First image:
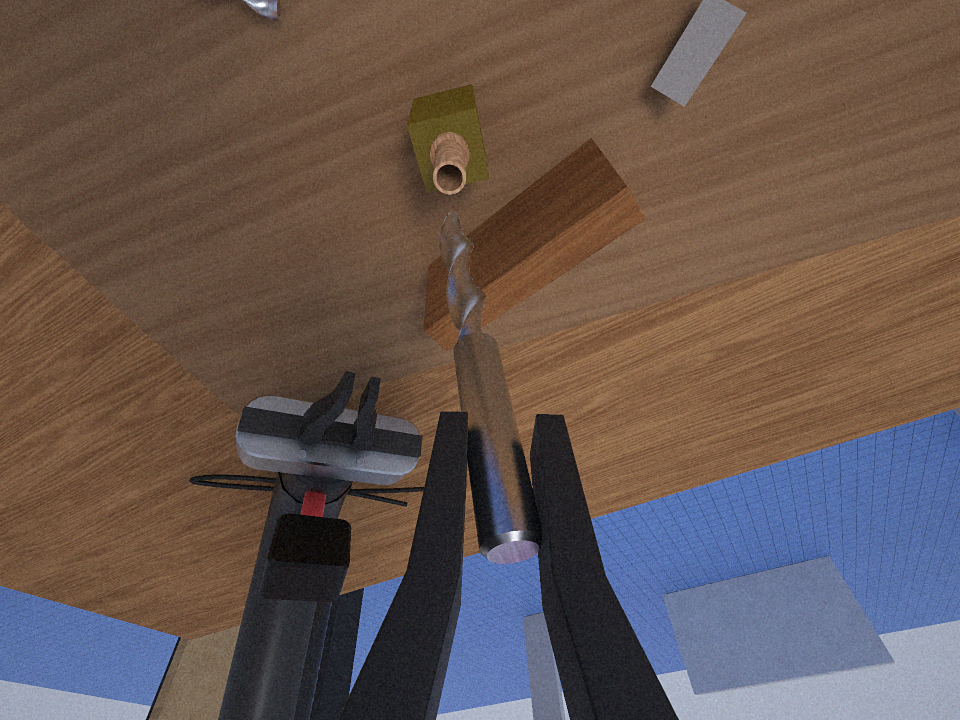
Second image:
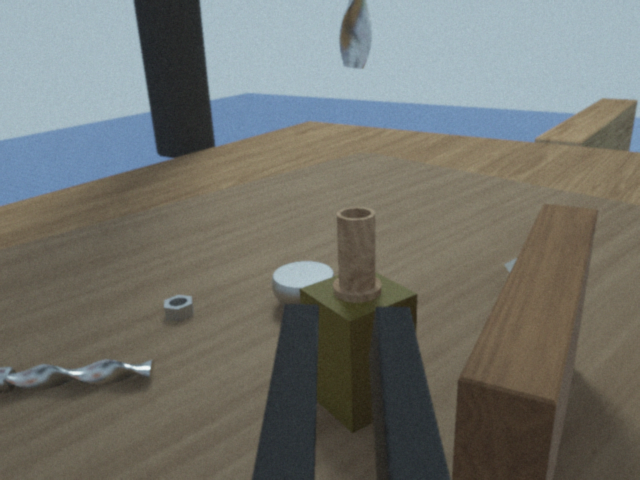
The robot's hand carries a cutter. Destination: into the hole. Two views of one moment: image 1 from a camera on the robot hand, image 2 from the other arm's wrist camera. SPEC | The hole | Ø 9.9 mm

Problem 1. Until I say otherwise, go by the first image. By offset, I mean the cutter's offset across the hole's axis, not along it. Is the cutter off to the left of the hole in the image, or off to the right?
It's off to the right.

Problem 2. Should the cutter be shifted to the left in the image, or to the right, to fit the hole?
It should be shifted to the left.

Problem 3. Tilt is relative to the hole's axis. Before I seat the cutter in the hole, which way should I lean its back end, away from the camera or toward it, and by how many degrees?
Toward the camera, by 2 degrees.

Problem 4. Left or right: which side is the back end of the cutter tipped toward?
Right

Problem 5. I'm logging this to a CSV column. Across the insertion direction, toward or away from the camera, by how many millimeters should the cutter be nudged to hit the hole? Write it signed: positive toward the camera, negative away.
-2.6

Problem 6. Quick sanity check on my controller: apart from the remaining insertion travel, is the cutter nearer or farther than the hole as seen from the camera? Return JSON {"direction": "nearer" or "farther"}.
{"direction": "nearer"}
